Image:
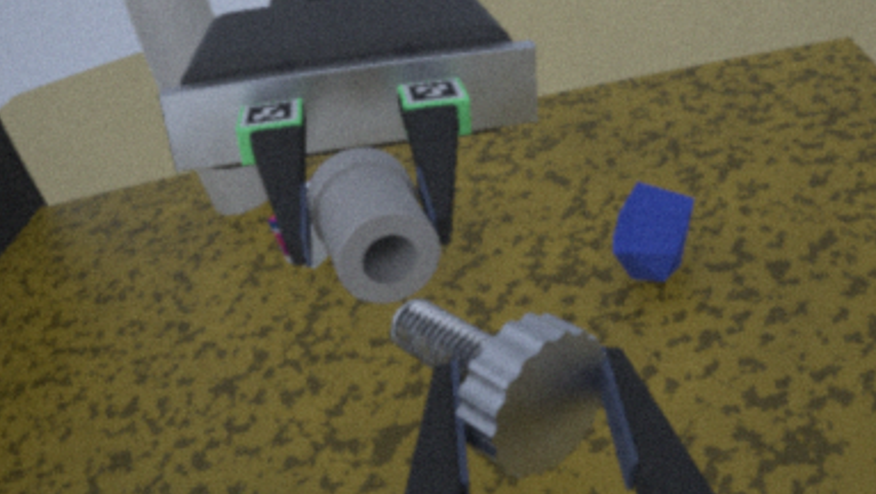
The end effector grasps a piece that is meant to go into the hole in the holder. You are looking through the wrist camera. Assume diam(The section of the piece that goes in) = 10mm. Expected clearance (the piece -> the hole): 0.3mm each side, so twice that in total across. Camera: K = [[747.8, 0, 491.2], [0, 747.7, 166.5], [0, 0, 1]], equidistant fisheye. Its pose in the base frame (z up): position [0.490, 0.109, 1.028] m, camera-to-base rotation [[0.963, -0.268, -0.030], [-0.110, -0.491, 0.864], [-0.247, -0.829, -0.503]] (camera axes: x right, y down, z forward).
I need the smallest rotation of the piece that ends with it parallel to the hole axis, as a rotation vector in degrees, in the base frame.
[2, 0, -22]

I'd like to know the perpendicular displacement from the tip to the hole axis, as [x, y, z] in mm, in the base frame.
[1.1, 0.3, 5.6]

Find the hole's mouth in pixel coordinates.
(389, 259)

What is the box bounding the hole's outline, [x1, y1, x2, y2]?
[361, 234, 416, 283]

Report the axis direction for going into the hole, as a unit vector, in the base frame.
[-0.27, 0.96, 0.00]

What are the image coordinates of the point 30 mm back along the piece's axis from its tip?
(531, 394)

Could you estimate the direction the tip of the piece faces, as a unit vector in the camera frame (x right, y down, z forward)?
[-0.66, -0.21, 0.72]

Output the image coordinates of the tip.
(412, 323)

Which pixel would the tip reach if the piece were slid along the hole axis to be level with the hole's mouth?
(393, 284)

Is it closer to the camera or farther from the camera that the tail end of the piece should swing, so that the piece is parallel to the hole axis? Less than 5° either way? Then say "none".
none

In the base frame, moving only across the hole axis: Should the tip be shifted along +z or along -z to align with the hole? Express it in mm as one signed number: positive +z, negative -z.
6

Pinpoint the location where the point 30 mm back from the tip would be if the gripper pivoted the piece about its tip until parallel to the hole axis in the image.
(471, 439)

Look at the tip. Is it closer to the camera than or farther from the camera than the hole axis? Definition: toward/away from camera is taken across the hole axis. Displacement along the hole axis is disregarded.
Farther

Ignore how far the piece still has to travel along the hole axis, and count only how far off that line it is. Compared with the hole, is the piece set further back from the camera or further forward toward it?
Further back

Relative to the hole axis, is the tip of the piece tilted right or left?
Left

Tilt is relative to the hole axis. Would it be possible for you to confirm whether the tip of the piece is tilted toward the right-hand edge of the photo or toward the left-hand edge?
It is tilted toward the left-hand edge.

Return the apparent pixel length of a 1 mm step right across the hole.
5.4

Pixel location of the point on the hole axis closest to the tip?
(408, 297)

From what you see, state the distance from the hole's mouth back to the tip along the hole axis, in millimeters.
13 mm

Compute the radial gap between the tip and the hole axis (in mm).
6 mm
